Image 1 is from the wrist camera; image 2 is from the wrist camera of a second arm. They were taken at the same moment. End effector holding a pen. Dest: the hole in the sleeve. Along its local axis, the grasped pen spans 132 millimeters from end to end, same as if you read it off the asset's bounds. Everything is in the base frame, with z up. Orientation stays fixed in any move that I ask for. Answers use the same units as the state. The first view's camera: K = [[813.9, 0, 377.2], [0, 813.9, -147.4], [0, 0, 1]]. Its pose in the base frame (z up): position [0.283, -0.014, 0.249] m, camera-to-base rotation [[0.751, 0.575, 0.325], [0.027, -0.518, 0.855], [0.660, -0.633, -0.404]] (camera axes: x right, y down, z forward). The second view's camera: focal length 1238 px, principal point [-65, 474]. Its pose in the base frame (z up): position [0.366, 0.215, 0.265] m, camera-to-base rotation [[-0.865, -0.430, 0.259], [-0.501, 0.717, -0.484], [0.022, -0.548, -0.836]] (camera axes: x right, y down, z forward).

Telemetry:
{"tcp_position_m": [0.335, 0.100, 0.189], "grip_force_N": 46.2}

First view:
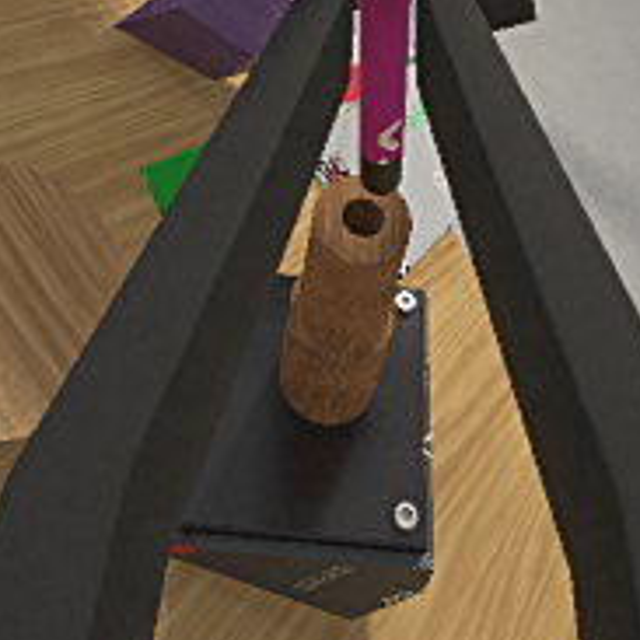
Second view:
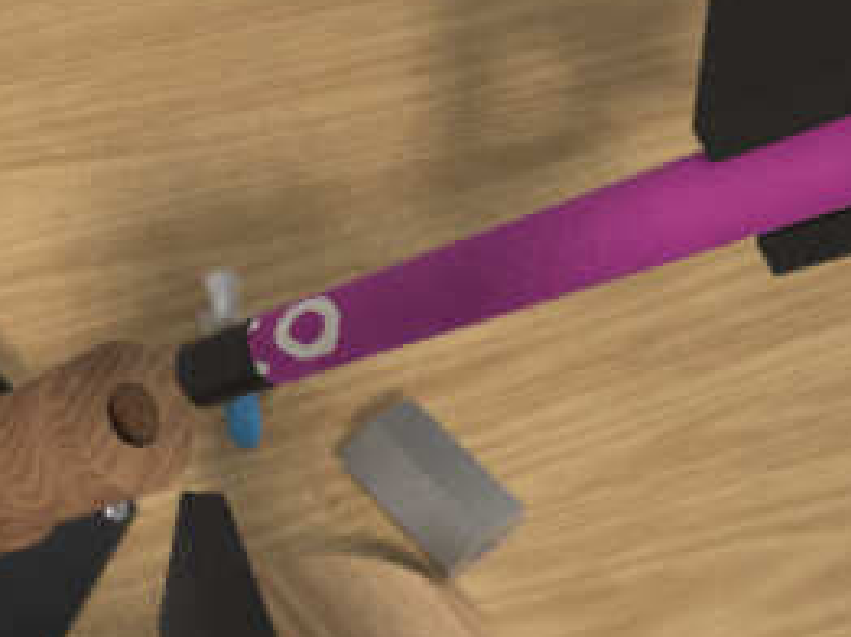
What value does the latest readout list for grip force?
46.2 N

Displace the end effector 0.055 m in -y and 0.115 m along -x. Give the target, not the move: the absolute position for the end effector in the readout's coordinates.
[0.220, 0.045, 0.189]
